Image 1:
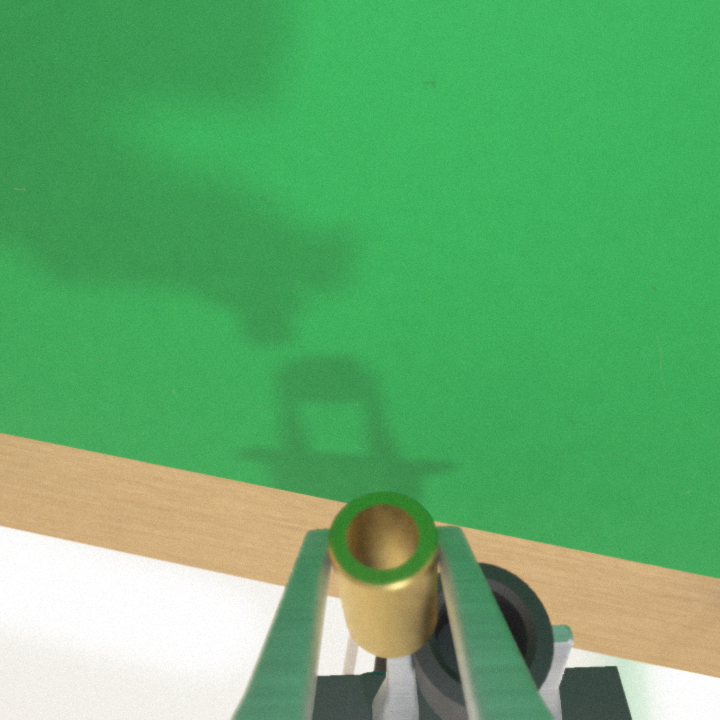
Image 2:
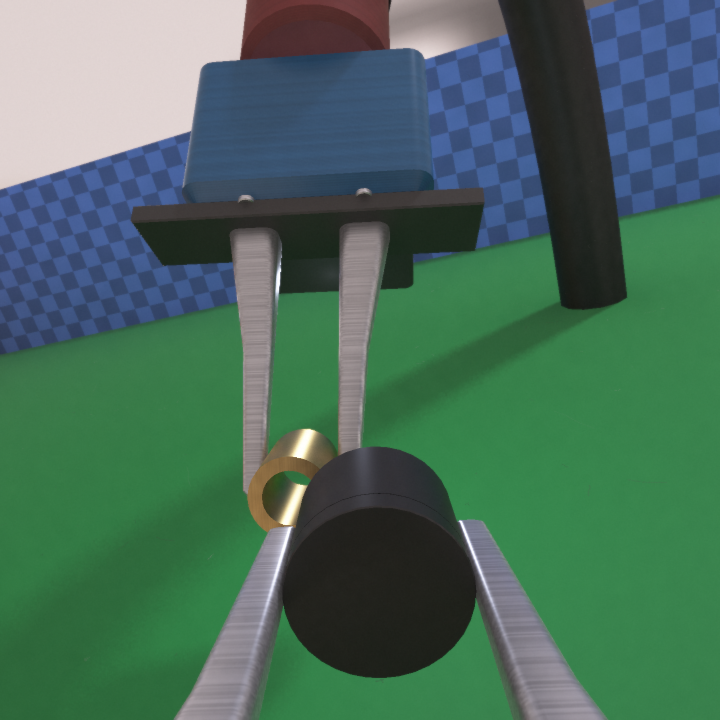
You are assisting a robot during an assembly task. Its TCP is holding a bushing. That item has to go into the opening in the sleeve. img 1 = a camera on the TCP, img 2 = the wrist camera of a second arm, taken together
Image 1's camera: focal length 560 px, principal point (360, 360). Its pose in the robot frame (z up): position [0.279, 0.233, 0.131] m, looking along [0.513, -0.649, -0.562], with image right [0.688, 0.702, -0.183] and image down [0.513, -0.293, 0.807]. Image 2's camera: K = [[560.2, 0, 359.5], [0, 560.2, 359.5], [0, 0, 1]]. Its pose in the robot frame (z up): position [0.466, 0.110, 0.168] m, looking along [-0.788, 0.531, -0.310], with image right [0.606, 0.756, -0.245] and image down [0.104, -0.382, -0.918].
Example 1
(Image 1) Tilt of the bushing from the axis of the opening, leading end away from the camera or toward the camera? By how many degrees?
Toward, 6 degrees
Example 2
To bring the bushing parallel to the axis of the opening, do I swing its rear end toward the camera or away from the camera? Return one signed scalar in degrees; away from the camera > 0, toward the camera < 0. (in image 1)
-6
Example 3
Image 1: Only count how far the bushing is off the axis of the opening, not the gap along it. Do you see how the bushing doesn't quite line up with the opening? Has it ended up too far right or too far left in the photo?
It's ended up too far left.
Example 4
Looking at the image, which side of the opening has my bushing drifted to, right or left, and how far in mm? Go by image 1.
Left, 18.2 mm
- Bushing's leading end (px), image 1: (390, 609)
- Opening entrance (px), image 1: (481, 630)
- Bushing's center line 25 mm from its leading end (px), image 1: (382, 540)
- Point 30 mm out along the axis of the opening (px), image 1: (491, 574)
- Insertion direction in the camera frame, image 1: [0.10, 0.67, 0.73]
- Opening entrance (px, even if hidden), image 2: (375, 518)
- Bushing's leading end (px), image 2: (290, 498)
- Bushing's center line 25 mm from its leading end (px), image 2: (304, 464)
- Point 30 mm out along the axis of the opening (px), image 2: (373, 458)
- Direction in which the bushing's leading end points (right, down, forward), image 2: [-0.02, 0.10, -0.99]
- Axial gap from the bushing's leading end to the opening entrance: 1.22 cm
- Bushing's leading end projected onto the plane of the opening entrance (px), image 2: (281, 526)
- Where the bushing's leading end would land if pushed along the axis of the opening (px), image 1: (393, 629)
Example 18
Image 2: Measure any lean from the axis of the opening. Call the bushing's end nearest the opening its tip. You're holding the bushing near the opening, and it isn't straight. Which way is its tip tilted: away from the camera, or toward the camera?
toward
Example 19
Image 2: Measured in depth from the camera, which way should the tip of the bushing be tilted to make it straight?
Away from the camera
